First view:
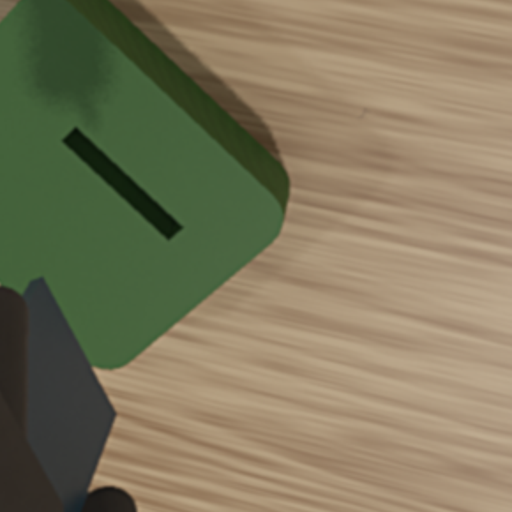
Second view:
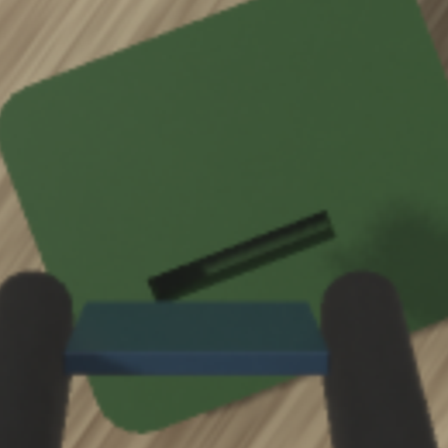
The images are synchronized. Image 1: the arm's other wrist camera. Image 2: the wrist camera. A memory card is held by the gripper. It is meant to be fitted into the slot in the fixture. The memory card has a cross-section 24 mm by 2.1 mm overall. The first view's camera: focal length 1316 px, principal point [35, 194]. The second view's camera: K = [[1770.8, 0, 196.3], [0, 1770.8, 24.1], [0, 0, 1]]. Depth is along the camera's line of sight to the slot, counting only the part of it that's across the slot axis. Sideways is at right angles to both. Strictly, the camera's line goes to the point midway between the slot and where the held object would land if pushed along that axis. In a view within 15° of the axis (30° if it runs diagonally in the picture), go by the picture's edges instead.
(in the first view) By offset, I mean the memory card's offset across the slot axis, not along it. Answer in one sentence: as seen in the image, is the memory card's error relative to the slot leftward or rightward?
Its error is rightward.
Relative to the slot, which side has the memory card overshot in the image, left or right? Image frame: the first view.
Right
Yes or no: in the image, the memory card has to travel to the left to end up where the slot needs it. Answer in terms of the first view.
Yes
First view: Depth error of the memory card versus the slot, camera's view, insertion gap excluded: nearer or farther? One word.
farther
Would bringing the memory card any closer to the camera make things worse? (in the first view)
No
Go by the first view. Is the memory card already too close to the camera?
No
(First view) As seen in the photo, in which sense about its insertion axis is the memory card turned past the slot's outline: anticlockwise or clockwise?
clockwise
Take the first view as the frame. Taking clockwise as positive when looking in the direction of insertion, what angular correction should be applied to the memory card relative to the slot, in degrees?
-21°
